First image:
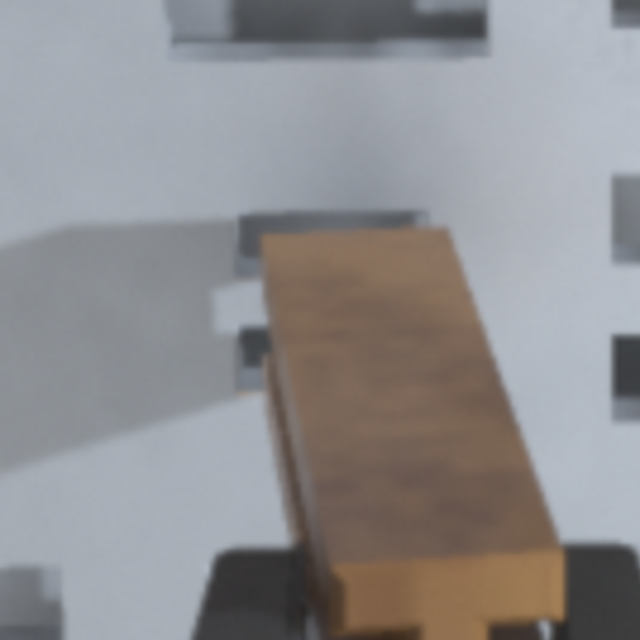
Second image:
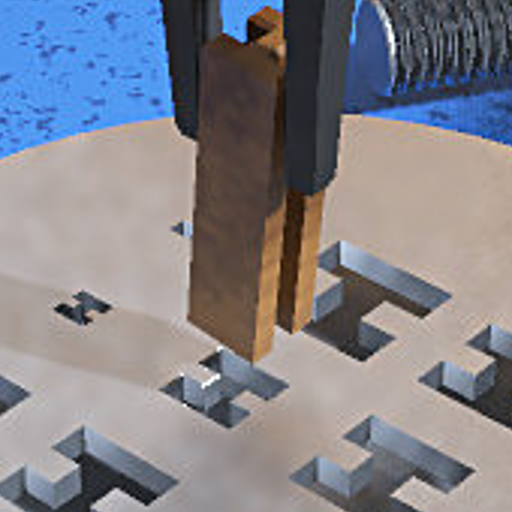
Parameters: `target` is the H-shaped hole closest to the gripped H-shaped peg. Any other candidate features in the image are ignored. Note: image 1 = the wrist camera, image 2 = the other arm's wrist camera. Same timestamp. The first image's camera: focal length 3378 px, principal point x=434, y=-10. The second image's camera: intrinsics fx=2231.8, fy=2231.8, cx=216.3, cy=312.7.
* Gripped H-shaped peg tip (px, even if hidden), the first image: x=354, y=313
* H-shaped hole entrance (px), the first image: x=331, y=303
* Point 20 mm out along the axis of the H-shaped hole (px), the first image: x=324, y=403
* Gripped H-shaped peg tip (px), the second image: x=248, y=324
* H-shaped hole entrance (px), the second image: x=225, y=387
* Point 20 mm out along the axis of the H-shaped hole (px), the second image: x=225, y=278
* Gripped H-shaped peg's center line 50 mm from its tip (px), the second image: x=271, y=49
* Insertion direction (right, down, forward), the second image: [0.00, 0.80, 0.60]
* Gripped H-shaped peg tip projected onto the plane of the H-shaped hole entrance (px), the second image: x=248, y=383
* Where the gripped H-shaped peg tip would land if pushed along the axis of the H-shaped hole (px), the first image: x=356, y=262
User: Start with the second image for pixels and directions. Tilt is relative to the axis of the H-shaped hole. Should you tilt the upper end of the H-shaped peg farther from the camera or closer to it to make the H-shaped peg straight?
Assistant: farther
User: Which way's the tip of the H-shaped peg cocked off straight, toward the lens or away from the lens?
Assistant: Away
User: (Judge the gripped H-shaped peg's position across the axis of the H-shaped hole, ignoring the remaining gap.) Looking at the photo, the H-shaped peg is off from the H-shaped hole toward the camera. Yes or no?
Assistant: No
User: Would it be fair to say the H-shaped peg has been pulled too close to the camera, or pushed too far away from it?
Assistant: pushed
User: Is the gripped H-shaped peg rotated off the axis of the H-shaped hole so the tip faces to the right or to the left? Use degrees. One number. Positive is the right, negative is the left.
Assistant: -3
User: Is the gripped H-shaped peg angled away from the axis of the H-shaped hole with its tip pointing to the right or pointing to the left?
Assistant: Left
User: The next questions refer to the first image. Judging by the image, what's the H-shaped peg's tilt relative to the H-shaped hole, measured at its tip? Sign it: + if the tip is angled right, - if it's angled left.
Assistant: -7°
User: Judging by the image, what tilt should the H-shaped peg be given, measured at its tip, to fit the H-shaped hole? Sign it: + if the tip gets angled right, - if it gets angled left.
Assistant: 7°
